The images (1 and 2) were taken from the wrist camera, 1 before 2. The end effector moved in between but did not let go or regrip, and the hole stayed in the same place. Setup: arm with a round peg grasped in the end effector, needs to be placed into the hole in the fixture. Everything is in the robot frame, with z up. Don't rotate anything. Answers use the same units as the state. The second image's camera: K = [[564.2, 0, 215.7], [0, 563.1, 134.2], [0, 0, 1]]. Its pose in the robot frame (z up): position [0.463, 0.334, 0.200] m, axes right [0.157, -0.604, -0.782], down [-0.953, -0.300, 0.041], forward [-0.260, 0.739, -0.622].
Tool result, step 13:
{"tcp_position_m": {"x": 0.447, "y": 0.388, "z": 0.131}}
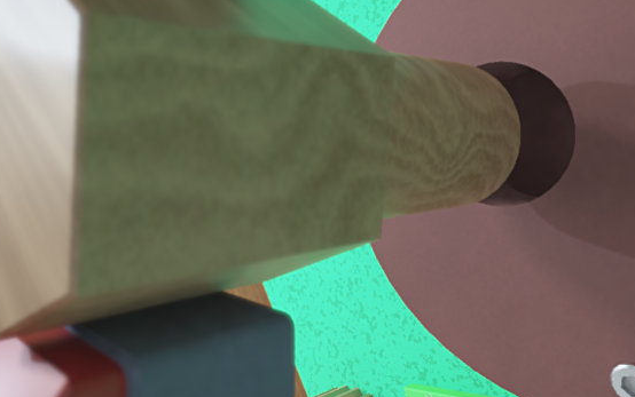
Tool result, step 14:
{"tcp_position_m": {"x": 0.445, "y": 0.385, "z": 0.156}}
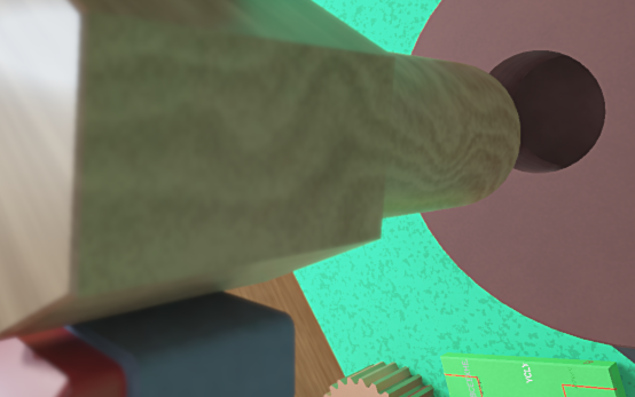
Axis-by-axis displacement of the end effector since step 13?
{"x": -0.002, "y": -0.003, "z": 0.025}
